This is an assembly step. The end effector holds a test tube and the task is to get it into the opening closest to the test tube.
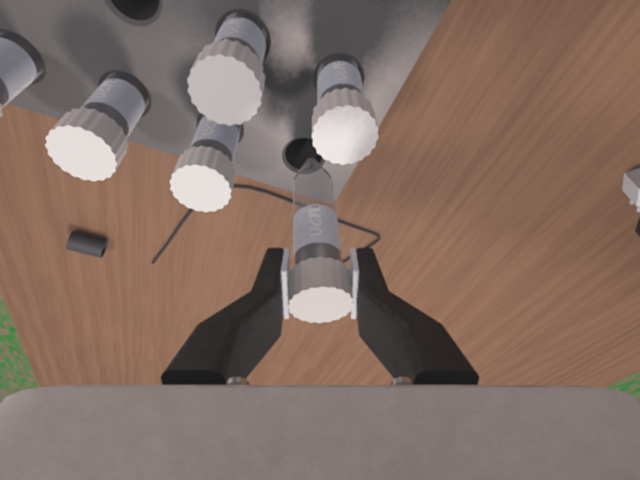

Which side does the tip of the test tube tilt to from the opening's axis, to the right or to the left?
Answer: Left

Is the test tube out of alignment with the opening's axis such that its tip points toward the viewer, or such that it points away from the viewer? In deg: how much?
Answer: Toward, 2°

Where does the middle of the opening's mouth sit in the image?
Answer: (303, 156)

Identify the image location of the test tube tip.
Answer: (311, 161)

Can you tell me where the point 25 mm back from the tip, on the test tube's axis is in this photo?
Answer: (313, 197)

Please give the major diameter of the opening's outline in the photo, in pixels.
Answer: 38 px

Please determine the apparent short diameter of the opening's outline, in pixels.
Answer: 32 px

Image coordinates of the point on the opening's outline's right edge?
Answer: (322, 156)

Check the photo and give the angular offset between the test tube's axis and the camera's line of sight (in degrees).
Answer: 37°

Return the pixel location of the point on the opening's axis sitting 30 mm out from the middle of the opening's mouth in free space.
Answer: (302, 196)

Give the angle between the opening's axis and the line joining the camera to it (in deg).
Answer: 34°

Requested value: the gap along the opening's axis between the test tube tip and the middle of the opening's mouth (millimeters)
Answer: 4 mm

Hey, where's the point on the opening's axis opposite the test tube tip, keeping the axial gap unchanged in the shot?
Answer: (303, 161)

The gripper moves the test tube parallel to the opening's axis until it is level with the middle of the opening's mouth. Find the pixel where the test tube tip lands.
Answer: (311, 156)

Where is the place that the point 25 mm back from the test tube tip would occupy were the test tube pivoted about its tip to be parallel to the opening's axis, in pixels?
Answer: (311, 195)
